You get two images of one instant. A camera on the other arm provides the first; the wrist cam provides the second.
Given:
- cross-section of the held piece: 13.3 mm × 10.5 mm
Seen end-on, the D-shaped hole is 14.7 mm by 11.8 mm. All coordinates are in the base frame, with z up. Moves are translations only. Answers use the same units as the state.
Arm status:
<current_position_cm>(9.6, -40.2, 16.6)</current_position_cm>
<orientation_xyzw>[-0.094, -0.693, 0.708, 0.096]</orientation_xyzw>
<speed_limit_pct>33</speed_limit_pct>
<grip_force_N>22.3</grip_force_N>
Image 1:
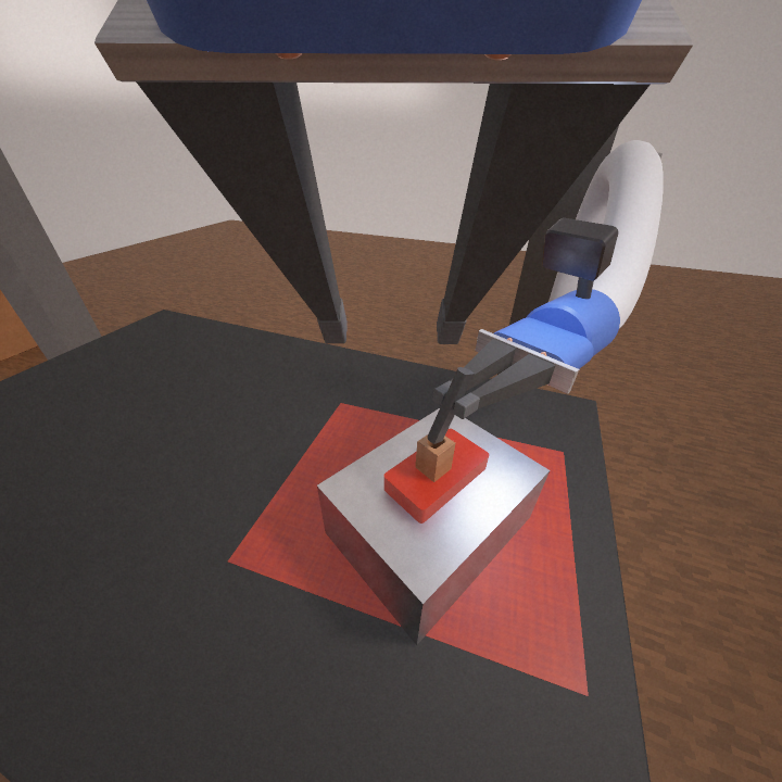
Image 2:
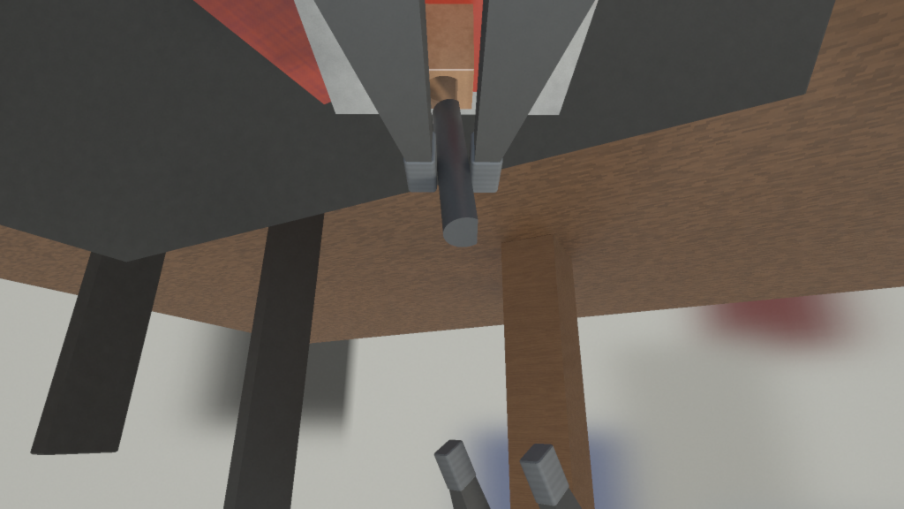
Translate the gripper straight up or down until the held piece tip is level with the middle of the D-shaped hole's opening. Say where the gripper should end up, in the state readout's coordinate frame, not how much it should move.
(9.6, -40.2, 15.9)
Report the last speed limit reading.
33%
